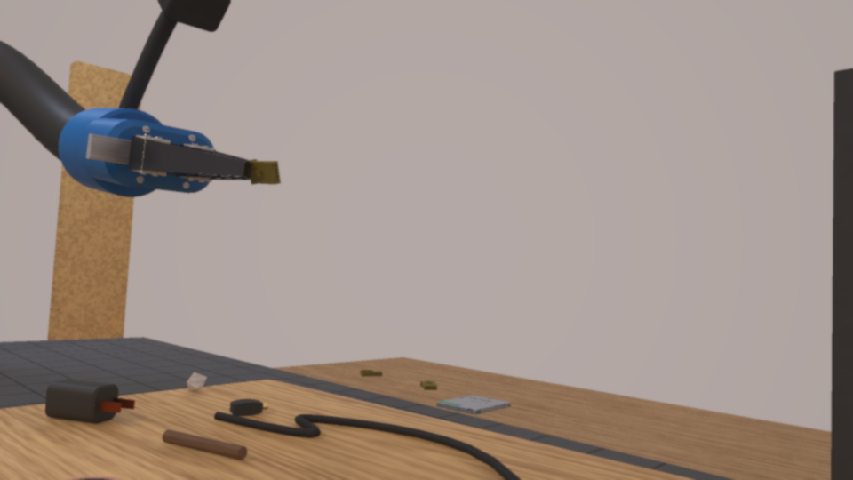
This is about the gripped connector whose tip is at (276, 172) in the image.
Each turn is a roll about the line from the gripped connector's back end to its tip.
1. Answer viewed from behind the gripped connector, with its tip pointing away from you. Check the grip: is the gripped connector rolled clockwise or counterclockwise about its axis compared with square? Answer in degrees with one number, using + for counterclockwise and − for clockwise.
-17
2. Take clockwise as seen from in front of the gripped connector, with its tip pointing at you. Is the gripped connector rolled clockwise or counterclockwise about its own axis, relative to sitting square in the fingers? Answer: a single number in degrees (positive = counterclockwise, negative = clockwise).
+17
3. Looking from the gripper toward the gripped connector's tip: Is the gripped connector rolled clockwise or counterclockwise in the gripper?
Clockwise
